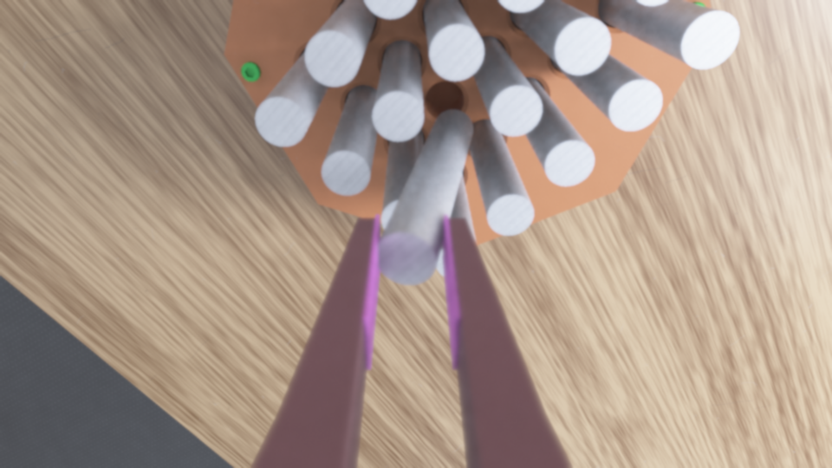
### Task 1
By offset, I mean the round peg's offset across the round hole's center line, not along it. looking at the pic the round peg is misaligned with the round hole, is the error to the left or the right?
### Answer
to the right

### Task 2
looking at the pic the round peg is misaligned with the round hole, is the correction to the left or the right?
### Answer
to the left

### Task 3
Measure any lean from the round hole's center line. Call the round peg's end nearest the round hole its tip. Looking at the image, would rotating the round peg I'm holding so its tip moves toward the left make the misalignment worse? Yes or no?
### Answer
No

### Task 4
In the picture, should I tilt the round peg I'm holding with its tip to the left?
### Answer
Yes

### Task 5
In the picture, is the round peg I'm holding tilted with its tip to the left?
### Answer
No

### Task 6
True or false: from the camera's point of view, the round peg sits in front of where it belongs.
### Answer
False

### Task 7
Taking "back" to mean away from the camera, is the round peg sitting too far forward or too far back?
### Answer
too far back

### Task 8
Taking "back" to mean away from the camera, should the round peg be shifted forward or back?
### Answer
forward
